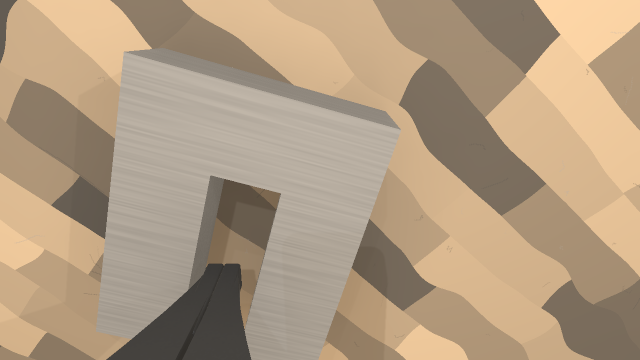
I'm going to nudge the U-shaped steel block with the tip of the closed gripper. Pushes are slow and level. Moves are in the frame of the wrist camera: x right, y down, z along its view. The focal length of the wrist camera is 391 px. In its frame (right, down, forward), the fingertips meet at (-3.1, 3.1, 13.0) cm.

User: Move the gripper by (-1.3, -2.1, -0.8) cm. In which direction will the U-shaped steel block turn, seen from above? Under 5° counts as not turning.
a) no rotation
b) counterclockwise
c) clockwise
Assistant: c

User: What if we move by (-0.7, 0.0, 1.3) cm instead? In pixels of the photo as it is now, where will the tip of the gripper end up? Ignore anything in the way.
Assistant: (216, 265)
